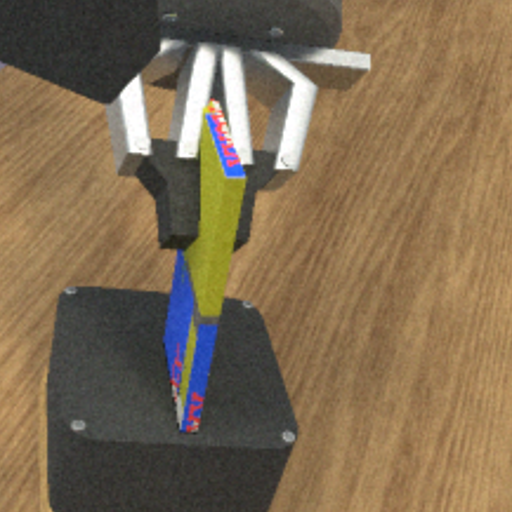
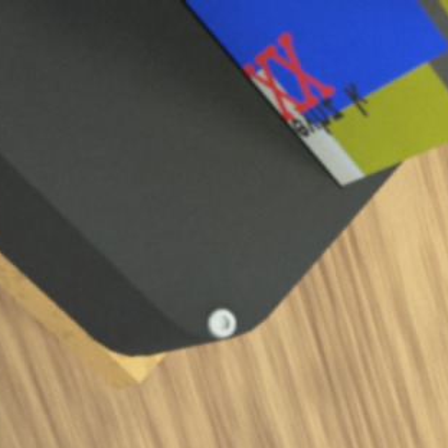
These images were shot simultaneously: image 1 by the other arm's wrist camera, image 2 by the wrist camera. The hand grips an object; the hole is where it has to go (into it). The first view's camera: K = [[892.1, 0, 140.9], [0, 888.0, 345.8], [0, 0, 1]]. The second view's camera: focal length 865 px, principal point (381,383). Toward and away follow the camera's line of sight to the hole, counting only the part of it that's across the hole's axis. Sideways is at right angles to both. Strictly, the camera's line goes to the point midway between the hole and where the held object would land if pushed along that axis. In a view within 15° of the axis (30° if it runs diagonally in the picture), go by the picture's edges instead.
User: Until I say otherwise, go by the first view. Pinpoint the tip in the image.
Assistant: (179,383)
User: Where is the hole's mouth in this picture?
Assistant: (179,384)
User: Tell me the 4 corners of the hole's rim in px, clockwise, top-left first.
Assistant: (163,340), (179,341), (197,433), (179,432)
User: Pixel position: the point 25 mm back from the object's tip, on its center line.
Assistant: (188,330)
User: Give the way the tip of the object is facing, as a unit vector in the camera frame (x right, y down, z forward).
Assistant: [-0.10, 0.77, 0.63]
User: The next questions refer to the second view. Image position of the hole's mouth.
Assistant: (256,63)
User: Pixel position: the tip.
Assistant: (257,63)
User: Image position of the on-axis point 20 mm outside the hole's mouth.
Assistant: (311,17)
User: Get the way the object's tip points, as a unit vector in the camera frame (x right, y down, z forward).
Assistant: [-0.50, -0.01, 0.87]
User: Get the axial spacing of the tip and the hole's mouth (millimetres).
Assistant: 0.5
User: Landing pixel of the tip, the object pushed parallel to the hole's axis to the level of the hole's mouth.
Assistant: (256,64)
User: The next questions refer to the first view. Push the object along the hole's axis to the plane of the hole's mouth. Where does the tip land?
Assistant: (179,384)
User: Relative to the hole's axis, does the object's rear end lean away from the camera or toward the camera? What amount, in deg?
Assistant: 1 degree toward
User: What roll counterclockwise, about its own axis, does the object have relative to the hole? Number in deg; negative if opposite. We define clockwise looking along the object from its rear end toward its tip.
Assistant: 0
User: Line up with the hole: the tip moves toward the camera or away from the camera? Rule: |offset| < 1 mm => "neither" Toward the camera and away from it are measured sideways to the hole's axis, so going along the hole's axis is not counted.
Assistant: neither
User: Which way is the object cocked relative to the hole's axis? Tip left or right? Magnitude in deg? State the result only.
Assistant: 4 degrees right
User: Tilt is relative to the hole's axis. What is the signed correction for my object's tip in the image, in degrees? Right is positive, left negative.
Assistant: -4°
